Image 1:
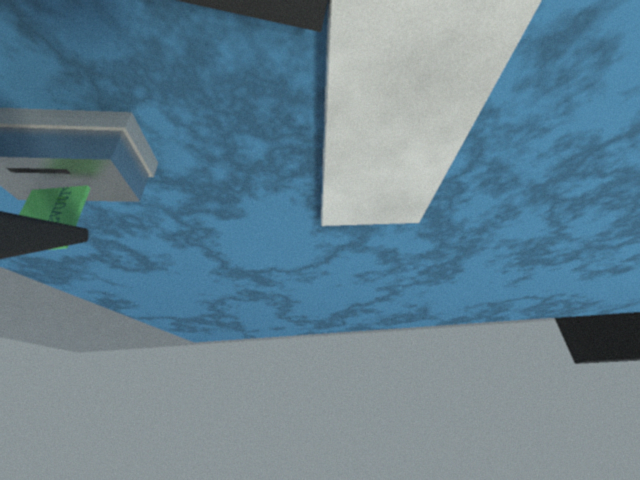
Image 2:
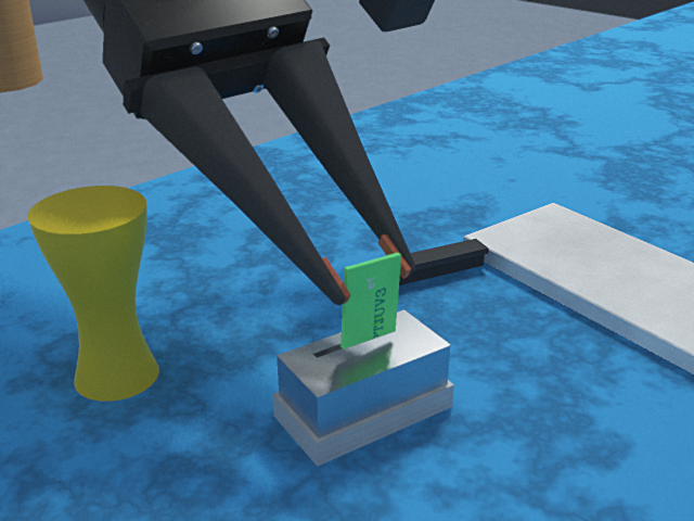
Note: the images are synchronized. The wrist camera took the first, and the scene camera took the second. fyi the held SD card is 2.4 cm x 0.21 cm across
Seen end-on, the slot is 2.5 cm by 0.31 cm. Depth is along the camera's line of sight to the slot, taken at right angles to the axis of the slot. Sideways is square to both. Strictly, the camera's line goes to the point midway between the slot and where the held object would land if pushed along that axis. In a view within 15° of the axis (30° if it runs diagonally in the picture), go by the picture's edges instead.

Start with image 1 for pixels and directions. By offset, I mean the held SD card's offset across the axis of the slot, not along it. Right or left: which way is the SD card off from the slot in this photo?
It's off to the right.
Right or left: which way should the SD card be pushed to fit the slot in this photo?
It should be pushed to the left.
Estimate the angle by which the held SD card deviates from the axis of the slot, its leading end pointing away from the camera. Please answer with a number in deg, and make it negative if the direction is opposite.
4
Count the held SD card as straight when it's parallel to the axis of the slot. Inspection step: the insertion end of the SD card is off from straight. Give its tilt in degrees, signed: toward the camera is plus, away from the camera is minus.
-4°
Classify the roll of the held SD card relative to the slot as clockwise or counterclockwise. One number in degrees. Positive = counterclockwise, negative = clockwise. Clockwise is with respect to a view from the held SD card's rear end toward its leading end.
4
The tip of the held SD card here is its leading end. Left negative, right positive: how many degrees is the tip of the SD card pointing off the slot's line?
-2°
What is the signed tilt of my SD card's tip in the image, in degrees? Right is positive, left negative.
-2°
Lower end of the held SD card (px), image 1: [61, 188]
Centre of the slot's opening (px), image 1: [39, 170]
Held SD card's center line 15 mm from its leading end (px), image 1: [49, 215]
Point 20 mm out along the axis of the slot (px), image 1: [17, 207]
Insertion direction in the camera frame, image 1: [-0.03, -0.86, 0.51]
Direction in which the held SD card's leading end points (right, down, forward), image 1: [-0.11, -0.84, 0.53]
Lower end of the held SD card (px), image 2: [368, 339]
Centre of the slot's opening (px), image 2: [343, 345]
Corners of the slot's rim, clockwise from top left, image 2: [312, 353], [368, 333], [373, 337], [316, 358]
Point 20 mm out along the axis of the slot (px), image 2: [343, 299]
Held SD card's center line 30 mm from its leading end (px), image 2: [373, 265]
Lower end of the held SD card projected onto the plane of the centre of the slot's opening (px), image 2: [368, 348]
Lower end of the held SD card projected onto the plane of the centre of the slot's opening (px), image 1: [65, 181]
